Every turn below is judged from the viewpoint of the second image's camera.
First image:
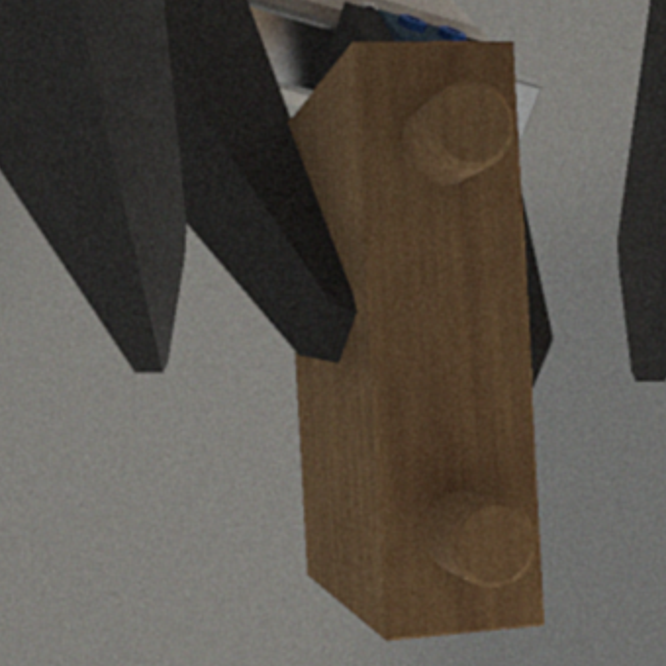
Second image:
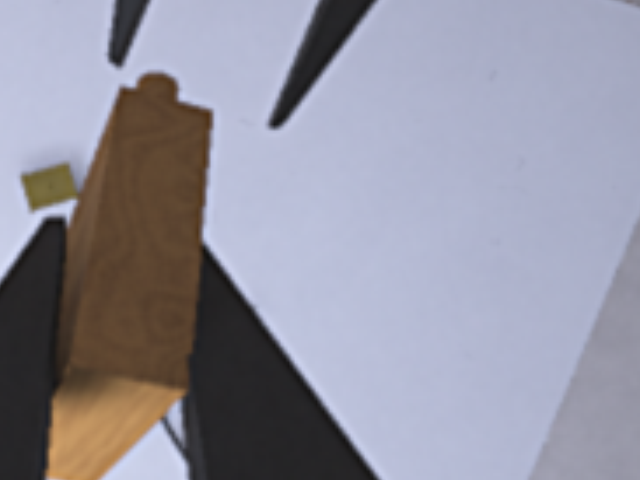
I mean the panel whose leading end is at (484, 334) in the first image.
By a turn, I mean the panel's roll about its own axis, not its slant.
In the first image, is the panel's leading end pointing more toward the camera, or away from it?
toward

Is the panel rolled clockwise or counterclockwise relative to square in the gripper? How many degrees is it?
14° clockwise

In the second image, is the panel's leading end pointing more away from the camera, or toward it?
away
